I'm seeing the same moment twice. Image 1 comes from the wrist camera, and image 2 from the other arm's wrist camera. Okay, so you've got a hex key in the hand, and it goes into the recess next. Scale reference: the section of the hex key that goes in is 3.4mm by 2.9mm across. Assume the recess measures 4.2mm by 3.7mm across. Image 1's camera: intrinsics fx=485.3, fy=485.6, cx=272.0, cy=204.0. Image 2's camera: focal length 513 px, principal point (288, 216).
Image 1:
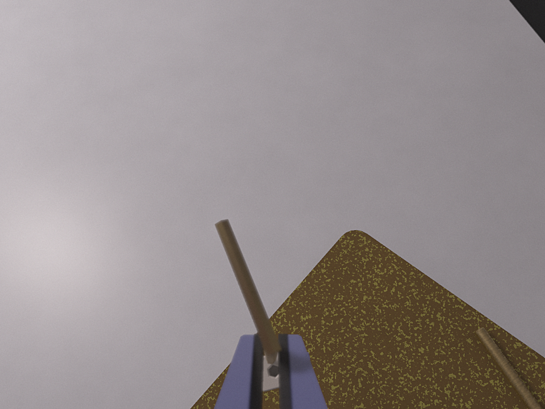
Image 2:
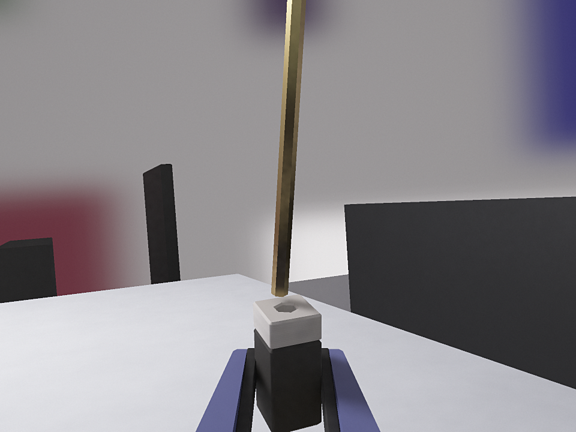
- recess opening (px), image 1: (273, 371)
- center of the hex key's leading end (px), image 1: (270, 359)
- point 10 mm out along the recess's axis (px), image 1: (271, 372)
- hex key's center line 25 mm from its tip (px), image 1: (270, 356)
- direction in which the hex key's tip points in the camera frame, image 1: [0.00, 0.34, 0.94]
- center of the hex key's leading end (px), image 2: (279, 294)
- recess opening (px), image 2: (286, 307)
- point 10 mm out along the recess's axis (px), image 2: (285, 258)
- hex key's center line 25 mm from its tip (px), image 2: (286, 169)
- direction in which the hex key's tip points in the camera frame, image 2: [-0.06, 0.98, 0.17]
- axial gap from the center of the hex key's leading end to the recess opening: 1.1 mm
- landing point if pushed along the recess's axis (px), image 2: (279, 300)
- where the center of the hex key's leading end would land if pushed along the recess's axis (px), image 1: (271, 359)
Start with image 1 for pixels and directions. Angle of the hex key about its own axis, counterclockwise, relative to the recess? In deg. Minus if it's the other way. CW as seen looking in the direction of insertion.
9
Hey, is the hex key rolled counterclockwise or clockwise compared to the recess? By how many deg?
9 degrees counterclockwise
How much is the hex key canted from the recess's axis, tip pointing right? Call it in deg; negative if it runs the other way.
-5
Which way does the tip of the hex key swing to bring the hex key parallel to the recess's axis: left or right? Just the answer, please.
right
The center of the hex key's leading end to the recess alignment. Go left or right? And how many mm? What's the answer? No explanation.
0.9 mm right
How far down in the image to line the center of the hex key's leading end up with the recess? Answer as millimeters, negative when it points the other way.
3.8
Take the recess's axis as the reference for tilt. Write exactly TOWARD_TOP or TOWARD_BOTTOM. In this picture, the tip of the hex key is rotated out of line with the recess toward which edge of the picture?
TOWARD_BOTTOM
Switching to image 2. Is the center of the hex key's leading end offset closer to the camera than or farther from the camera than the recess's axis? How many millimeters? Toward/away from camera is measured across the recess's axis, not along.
3.7 mm farther
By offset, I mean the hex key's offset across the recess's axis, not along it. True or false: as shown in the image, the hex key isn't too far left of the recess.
False
